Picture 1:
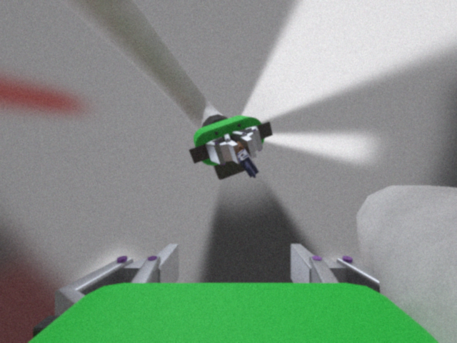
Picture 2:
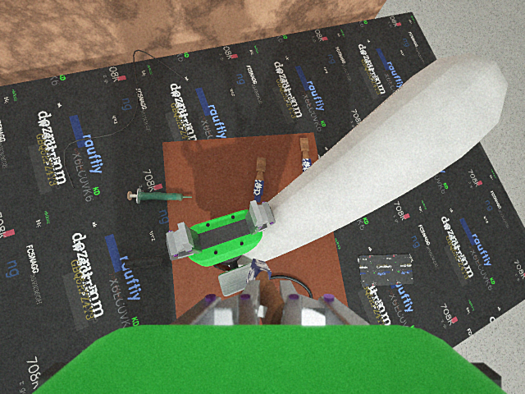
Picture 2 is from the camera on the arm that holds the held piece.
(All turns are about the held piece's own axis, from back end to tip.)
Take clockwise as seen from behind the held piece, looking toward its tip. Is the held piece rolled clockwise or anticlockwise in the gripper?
clockwise
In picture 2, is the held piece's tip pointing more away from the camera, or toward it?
away
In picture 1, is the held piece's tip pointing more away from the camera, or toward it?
toward
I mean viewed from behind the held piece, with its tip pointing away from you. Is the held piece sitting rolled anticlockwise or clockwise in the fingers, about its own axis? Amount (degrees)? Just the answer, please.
clockwise, 17 degrees
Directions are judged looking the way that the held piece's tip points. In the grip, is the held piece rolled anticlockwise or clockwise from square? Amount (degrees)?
clockwise, 17 degrees
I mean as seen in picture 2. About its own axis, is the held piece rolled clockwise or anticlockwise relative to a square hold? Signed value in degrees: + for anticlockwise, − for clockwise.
-17
